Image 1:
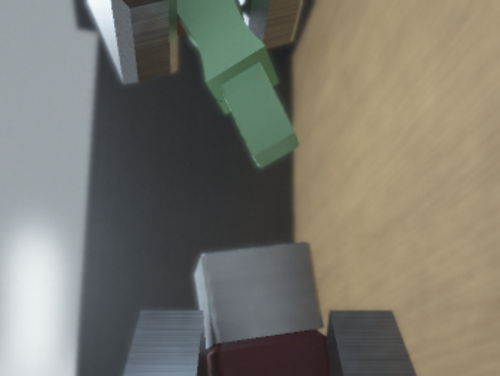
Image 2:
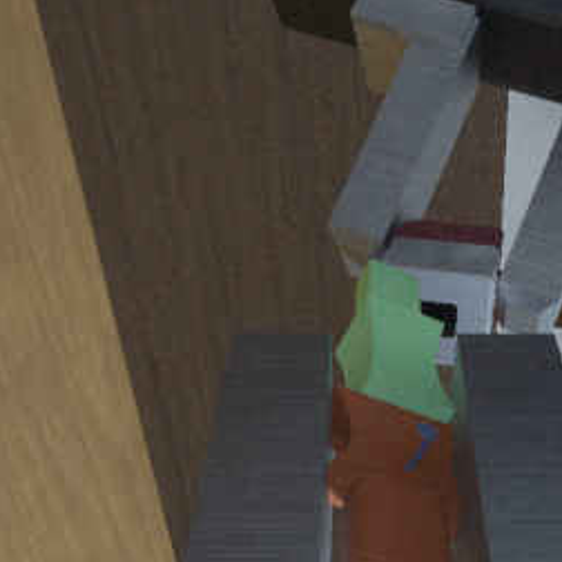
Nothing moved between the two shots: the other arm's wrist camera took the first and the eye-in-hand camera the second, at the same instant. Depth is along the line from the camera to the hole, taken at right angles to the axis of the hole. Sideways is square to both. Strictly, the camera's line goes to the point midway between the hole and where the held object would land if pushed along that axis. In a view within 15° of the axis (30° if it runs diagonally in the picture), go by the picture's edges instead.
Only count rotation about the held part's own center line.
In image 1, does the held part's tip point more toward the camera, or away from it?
toward
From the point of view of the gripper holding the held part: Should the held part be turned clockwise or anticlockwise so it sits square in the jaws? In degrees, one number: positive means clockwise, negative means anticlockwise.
-25
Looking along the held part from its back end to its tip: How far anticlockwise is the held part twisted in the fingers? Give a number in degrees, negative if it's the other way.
-25
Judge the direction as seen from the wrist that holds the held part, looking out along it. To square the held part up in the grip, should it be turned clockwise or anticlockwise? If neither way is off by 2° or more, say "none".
anticlockwise
